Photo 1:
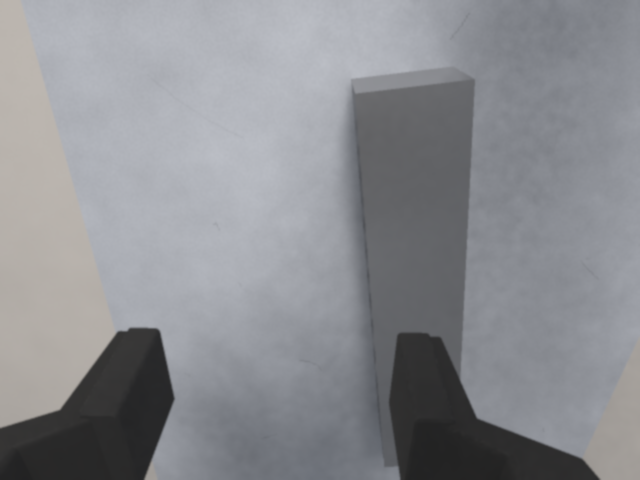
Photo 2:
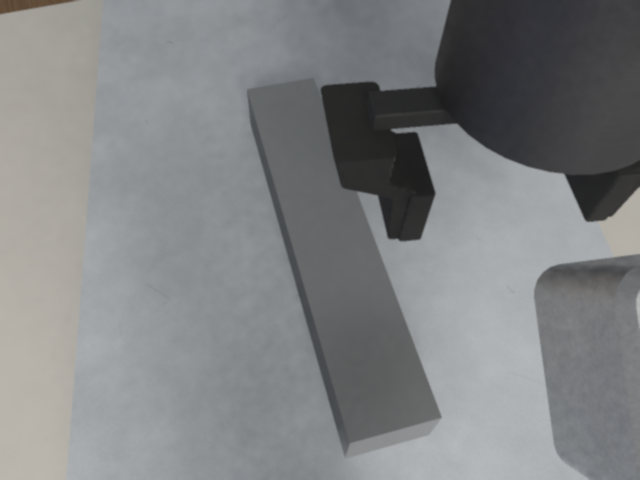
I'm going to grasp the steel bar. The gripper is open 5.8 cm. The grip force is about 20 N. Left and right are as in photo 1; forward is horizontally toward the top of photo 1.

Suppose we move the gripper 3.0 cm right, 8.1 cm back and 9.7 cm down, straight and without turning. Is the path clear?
No.

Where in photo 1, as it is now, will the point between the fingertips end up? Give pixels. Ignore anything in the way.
[358, 344]

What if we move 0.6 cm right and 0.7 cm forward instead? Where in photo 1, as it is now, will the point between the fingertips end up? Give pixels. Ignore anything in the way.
[301, 348]

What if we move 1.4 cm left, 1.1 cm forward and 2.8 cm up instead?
[192, 432]

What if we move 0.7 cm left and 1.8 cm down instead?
[263, 322]

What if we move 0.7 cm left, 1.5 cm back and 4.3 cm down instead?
[273, 309]
